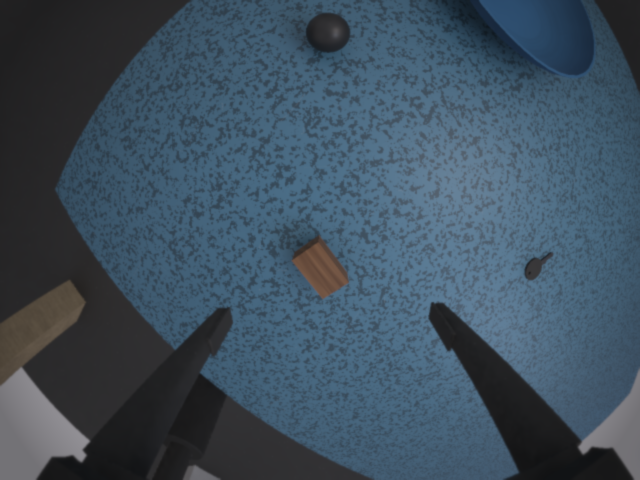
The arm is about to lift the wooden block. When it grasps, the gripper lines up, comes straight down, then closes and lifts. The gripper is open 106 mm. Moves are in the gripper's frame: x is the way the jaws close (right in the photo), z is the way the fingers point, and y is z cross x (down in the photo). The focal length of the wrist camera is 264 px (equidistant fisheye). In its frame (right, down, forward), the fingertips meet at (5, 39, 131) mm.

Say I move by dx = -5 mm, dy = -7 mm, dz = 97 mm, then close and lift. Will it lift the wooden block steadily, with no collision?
No.
